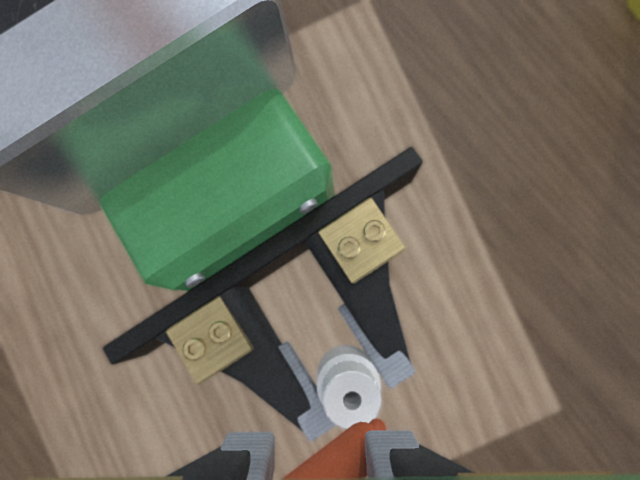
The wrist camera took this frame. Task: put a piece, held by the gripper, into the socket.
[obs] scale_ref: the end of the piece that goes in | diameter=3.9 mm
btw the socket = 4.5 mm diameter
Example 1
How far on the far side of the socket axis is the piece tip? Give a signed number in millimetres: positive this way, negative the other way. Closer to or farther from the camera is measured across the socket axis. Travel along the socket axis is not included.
3.8
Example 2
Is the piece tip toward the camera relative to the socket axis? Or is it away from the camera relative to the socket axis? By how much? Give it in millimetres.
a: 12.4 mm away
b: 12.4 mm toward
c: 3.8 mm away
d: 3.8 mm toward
c
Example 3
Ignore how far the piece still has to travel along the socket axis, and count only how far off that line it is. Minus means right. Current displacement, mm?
-4.0 mm
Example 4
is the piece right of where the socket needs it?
yes
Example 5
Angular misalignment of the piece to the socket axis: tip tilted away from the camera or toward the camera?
Away
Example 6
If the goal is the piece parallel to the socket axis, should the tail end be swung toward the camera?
No
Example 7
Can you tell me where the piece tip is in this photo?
(377, 427)
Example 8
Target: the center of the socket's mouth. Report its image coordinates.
(352, 400)
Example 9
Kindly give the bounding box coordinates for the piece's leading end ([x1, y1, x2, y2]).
[369, 417, 386, 436]
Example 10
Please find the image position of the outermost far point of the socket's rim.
(354, 409)
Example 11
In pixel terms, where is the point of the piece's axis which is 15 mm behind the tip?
(352, 454)
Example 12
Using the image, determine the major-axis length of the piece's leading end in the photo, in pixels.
19
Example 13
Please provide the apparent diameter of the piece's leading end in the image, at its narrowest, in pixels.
16
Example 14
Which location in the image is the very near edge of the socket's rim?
(349, 391)
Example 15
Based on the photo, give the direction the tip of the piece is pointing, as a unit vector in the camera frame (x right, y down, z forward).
[0.44, 0.05, 0.90]
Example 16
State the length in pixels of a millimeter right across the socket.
4.1
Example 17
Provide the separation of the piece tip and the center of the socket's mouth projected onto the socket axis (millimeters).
9.4
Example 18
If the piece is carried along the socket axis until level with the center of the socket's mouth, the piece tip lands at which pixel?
(372, 411)
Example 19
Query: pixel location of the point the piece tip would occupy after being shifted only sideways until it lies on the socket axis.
(355, 415)
